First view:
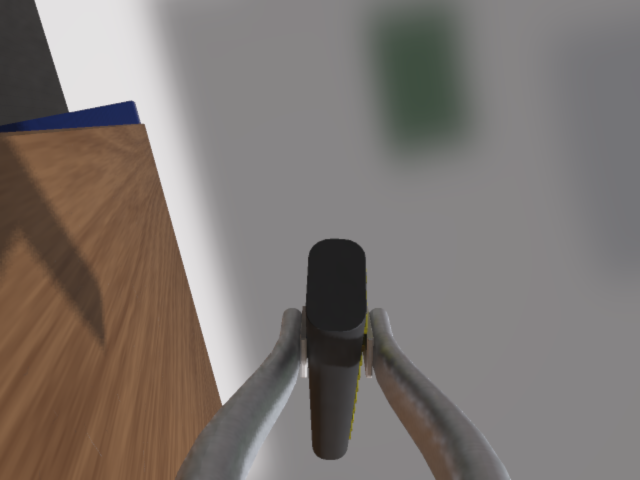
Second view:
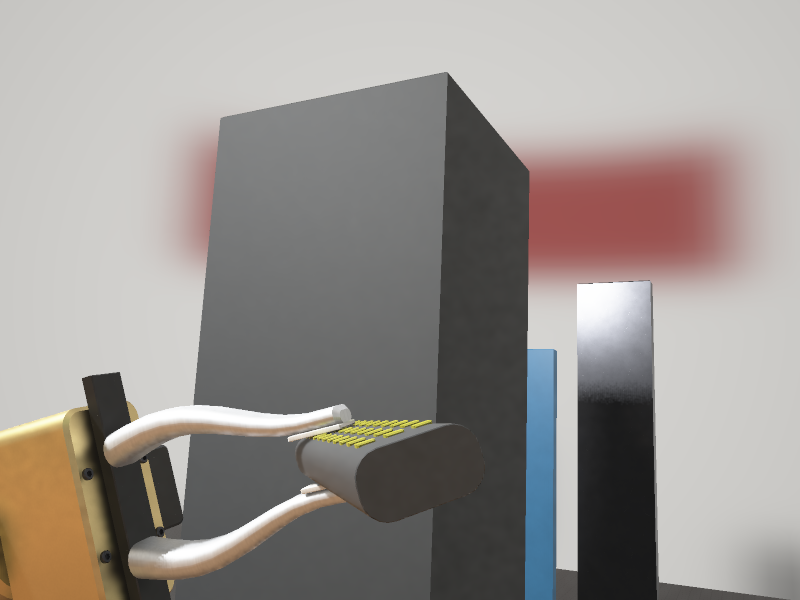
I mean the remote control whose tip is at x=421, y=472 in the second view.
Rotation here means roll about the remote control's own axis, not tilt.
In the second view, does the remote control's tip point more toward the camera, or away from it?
toward

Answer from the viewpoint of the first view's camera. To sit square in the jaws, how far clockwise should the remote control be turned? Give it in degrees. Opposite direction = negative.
-1.7

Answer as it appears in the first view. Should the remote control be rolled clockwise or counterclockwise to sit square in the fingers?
counterclockwise

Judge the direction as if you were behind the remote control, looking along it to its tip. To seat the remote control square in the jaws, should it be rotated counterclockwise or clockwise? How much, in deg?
1.7° counterclockwise

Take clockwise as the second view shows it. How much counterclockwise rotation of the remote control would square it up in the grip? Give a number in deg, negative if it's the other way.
-1.7
